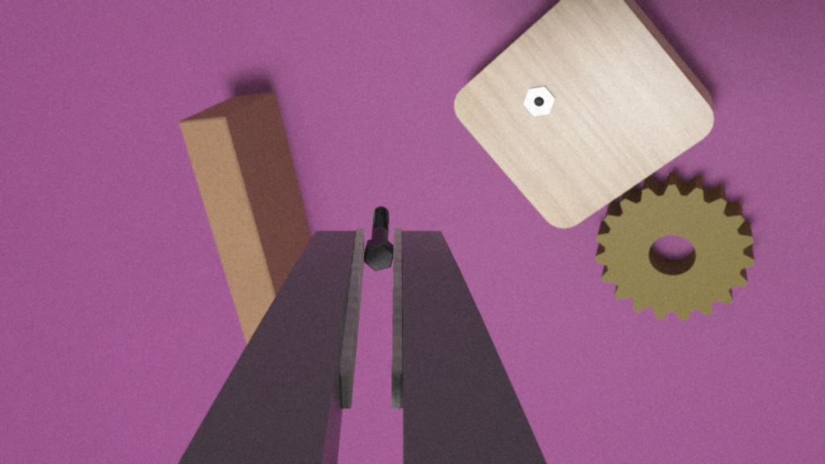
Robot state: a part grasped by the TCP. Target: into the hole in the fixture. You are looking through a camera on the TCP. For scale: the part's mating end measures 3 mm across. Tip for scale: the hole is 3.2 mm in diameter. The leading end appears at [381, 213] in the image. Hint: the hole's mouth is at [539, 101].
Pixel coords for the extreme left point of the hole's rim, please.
[533, 101]

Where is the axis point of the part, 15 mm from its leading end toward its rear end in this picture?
[379, 251]

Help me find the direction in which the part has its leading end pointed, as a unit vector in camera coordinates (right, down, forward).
[-0.02, -0.44, 0.90]

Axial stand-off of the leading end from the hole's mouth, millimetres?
89 mm

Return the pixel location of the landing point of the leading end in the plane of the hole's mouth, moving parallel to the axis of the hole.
[493, 94]

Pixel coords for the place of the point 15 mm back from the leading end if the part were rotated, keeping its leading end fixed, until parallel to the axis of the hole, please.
[348, 248]

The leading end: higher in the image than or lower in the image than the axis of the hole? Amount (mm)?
Higher, 1 mm

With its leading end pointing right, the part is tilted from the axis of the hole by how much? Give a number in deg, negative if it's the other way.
-20.1

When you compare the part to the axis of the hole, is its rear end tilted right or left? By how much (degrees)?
Right, 20.1 degrees

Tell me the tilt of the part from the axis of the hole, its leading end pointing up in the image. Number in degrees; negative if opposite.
0.6
